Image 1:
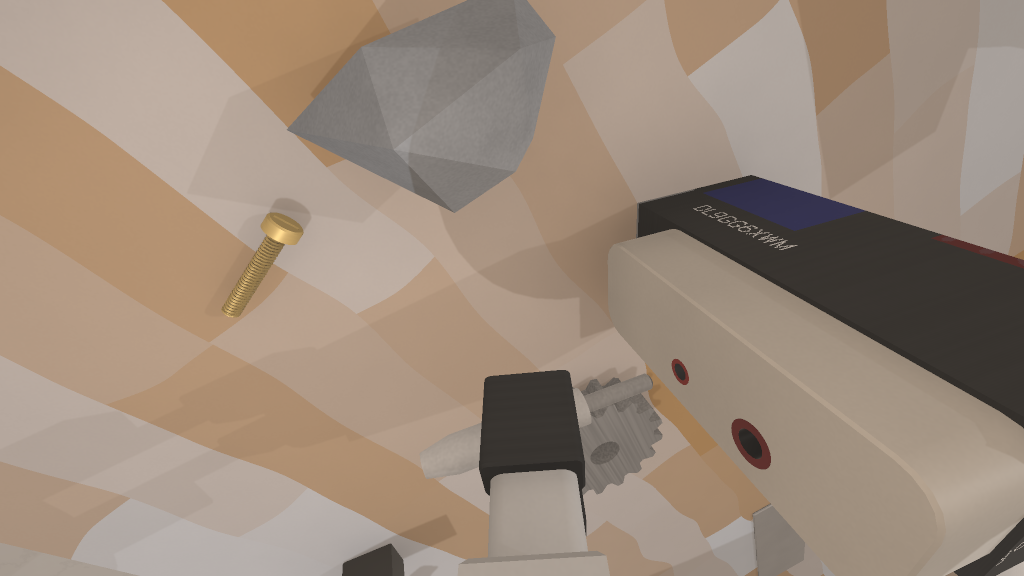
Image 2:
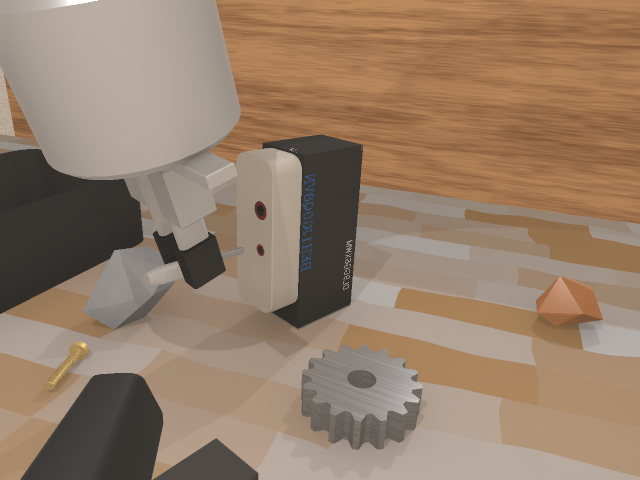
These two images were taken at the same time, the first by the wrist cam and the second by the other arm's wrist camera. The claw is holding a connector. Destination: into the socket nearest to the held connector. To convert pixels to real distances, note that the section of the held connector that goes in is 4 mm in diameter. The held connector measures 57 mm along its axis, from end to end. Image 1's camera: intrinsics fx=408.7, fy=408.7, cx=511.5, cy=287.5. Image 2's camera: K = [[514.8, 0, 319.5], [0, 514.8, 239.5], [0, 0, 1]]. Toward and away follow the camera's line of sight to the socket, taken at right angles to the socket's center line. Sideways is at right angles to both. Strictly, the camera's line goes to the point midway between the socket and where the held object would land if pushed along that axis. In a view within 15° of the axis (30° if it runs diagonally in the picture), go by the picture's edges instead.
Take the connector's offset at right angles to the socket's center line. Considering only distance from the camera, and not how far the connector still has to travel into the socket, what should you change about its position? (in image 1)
Move it farther from the camera

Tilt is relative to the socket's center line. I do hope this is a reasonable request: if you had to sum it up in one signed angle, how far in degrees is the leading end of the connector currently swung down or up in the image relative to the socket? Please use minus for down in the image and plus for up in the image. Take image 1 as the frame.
+2°

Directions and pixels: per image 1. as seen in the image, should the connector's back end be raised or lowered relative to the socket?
it should be raised.

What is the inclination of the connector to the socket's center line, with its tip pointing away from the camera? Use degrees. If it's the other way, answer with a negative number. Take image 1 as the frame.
-1

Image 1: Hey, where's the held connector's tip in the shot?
[649, 380]

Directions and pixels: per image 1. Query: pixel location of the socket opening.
[680, 371]

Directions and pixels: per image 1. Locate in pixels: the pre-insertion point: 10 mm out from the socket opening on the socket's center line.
[645, 383]

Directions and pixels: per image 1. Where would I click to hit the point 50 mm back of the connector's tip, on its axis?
[452, 454]

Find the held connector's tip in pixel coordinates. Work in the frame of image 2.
[242, 250]

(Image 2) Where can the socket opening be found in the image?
[260, 250]

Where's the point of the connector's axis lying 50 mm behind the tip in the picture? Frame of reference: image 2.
[159, 275]

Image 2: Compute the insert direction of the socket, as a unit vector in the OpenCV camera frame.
[0.72, -0.24, 0.65]

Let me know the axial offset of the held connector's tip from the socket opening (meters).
0.010 m

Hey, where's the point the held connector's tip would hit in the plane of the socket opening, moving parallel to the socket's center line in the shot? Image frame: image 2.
[257, 245]

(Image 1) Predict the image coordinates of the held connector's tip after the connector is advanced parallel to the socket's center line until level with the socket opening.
[685, 368]
